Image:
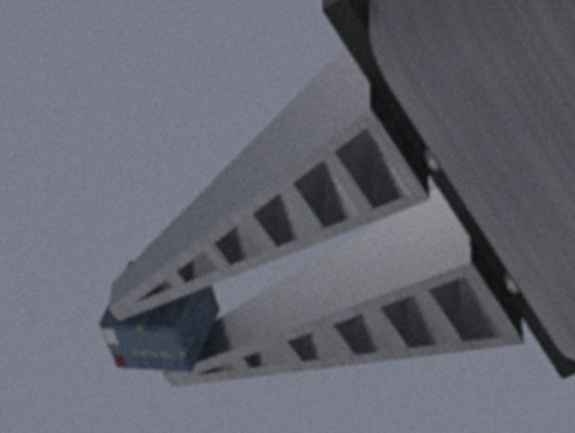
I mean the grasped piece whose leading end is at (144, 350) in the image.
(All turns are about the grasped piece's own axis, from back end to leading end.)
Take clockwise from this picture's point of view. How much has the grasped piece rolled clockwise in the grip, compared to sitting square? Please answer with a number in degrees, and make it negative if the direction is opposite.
19
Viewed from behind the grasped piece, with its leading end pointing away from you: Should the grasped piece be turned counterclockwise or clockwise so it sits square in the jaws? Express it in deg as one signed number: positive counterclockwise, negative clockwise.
-19
